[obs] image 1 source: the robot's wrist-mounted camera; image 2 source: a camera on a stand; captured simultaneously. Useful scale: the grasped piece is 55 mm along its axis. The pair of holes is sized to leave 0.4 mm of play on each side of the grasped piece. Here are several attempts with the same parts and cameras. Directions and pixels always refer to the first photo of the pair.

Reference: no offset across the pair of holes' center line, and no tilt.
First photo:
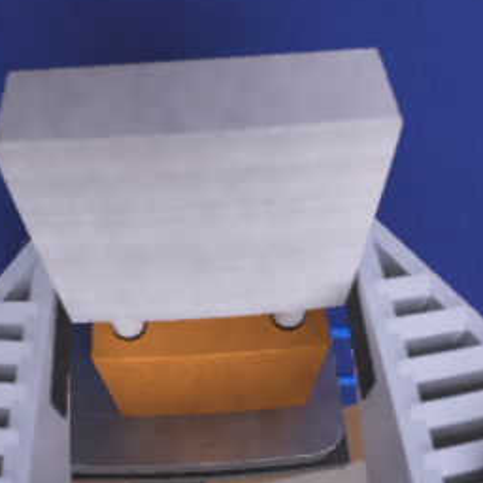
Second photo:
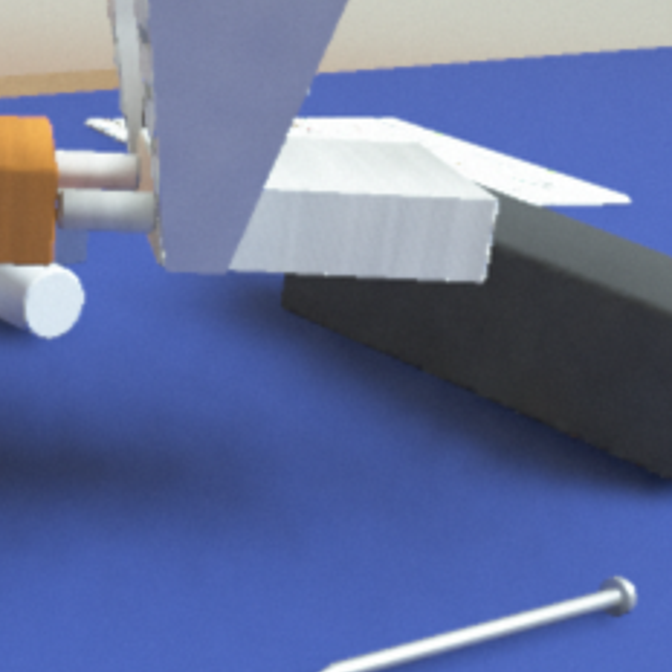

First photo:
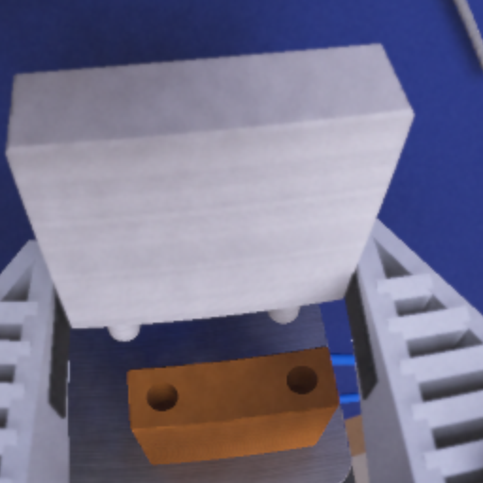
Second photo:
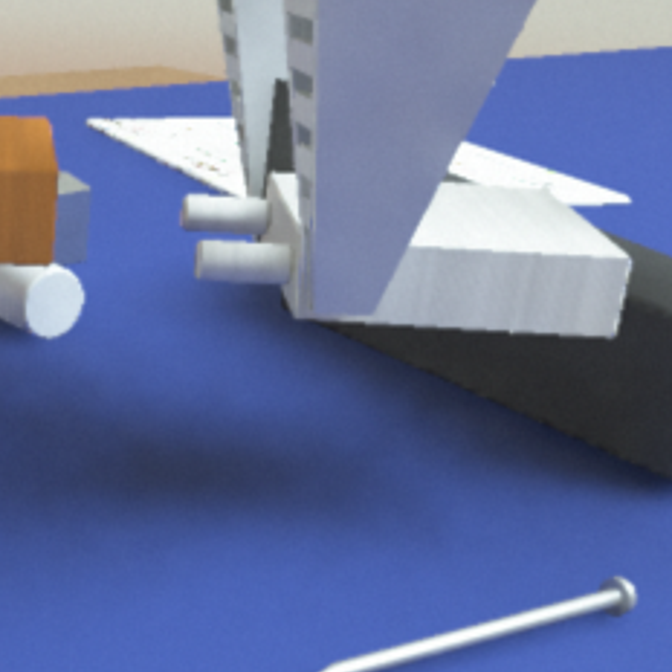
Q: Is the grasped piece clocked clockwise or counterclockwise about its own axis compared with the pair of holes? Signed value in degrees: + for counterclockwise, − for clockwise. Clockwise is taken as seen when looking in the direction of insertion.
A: 1
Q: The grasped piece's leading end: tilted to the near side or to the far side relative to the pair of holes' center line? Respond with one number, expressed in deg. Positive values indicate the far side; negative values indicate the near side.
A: 0
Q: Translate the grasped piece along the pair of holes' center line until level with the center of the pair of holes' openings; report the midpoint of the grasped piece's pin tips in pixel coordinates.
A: (207, 360)
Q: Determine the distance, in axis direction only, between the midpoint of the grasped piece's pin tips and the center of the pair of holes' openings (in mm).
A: 20 mm

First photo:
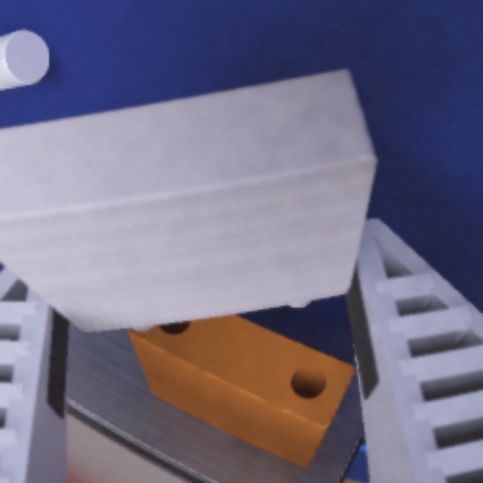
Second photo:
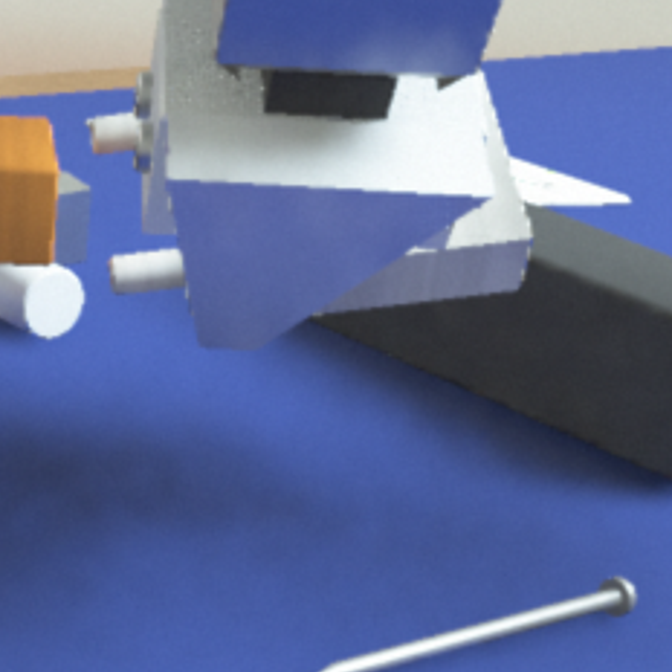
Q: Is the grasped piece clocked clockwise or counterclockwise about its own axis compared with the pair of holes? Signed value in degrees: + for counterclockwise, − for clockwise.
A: 35
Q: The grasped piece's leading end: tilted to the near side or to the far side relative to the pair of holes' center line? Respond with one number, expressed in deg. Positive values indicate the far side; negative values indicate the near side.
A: 9
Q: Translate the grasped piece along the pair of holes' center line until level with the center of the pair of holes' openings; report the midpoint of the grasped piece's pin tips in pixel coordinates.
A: (221, 324)
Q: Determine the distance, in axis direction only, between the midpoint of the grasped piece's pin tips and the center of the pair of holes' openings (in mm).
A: 8 mm
